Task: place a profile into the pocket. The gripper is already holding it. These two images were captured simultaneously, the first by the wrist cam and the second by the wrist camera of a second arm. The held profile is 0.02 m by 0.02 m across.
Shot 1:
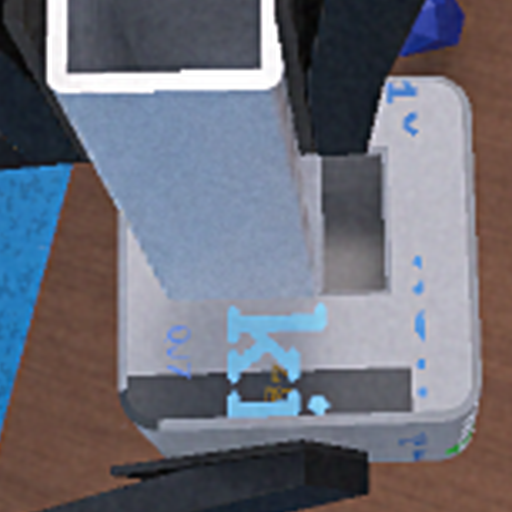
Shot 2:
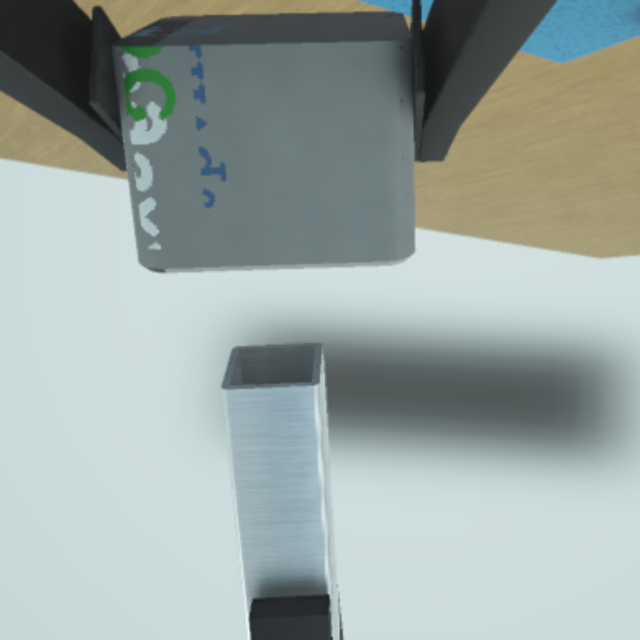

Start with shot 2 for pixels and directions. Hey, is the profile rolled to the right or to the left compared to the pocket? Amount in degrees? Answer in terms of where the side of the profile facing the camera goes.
0°
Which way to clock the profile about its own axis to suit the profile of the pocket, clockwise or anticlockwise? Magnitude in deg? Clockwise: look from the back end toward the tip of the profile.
0°
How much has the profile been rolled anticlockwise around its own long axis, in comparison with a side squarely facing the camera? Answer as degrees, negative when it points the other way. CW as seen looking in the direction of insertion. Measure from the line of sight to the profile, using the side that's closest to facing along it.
7
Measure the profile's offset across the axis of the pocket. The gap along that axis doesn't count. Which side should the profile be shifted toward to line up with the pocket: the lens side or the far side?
the far side
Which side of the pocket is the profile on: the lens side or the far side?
the lens side
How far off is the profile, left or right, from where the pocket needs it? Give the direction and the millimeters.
8 mm left
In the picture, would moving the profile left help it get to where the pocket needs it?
No
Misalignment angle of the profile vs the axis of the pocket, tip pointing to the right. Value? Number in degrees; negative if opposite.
0
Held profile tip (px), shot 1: [243, 222]
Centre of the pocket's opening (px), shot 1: [312, 221]
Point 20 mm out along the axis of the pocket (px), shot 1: [304, 182]
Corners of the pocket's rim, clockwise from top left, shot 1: [240, 156], [381, 151], [386, 288], [242, 293]
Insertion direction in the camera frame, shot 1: [-0.01, 0.21, 0.98]
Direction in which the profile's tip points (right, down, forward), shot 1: [-0.01, 0.21, 0.98]
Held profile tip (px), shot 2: [274, 365]
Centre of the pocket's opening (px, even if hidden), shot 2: [305, 223]
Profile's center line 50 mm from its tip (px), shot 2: [289, 559]
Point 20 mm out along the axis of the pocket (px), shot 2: [310, 311]
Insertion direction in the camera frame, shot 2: [-0.02, -0.94, -0.34]
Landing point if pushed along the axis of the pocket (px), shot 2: [264, 236]
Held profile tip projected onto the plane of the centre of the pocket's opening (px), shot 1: [261, 275]
